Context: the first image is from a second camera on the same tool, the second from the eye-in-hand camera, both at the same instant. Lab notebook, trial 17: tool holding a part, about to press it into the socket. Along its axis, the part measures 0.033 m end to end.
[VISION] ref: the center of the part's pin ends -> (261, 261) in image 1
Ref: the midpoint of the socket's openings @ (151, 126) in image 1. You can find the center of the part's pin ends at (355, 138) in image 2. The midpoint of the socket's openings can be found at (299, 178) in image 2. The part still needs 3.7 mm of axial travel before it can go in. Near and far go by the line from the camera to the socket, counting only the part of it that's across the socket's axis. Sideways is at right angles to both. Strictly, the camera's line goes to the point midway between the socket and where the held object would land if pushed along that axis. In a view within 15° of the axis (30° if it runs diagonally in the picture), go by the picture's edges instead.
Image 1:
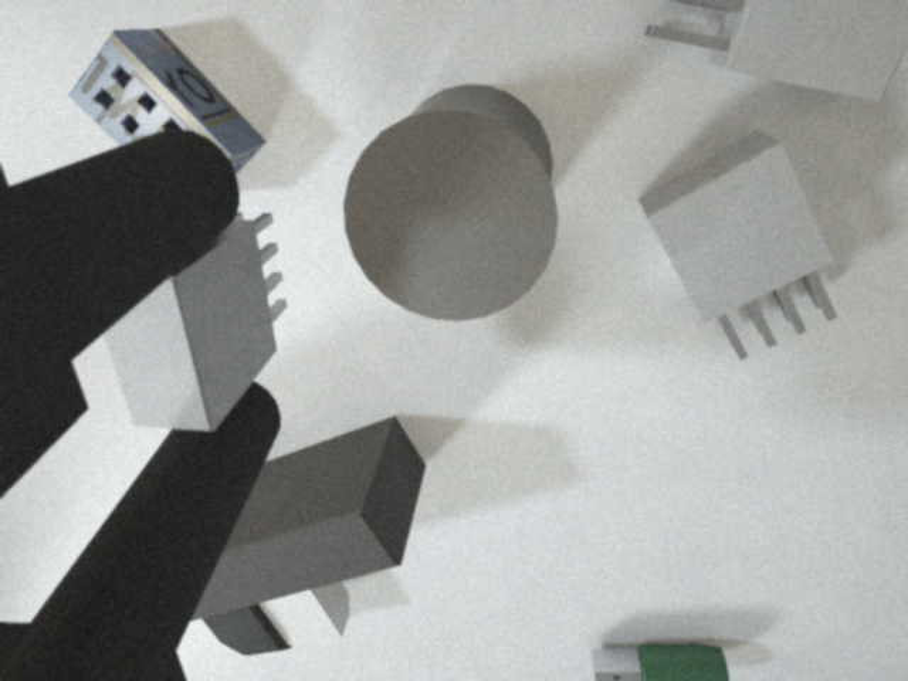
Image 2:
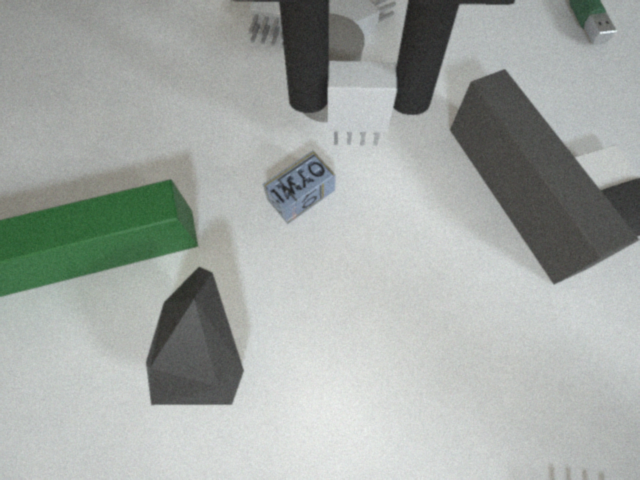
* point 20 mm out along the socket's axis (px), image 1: (66, 150)
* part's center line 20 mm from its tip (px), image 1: (204, 311)
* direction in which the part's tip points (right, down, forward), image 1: [0.12, -0.47, 0.88]
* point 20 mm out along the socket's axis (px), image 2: (295, 148)
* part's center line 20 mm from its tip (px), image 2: (359, 103)
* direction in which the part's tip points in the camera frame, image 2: [0.01, 0.38, 0.93]
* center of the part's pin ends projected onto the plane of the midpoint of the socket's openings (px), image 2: (354, 143)
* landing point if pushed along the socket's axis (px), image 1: (269, 253)

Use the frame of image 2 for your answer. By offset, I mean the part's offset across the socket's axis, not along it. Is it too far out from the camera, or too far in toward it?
Too far out from the camera, 15.9 mm.

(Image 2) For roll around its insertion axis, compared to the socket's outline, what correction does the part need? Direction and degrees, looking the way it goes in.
Counterclockwise 41°

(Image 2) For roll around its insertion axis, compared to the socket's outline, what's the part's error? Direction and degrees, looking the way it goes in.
Clockwise 41°

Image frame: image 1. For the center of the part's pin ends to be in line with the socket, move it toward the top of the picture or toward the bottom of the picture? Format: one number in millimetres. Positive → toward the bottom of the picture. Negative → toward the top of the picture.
-26.2

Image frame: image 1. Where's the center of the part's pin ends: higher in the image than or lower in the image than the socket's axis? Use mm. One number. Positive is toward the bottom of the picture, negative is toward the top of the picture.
26.2
